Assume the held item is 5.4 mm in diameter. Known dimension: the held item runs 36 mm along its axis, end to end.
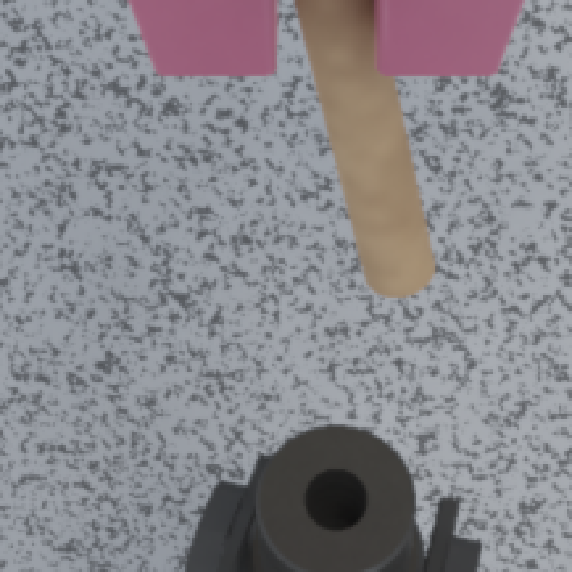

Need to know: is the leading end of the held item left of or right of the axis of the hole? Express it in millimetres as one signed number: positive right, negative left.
+4.7
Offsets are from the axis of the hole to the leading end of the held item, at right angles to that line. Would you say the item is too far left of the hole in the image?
No
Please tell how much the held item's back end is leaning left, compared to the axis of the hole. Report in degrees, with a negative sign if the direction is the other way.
+12
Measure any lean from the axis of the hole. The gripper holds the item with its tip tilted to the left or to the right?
The tip is tilted to the right.
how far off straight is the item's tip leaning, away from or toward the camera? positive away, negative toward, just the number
-14°
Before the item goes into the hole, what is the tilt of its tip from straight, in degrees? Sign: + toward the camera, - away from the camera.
+14°
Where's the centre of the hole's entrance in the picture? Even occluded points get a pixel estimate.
(336, 499)
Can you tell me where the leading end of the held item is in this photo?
(401, 275)
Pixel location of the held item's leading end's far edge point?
(403, 254)
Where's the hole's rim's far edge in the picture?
(337, 468)
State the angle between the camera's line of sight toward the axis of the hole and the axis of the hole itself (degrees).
20
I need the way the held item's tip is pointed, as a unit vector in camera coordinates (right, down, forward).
[0.19, 0.77, 0.62]
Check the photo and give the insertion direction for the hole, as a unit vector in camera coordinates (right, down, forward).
[0.00, 0.59, 0.81]
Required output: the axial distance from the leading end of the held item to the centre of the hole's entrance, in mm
48.3
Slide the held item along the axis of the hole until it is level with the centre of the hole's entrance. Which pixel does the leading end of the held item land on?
(383, 500)
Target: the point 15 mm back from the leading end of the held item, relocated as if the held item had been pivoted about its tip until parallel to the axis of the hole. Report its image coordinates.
(408, 173)
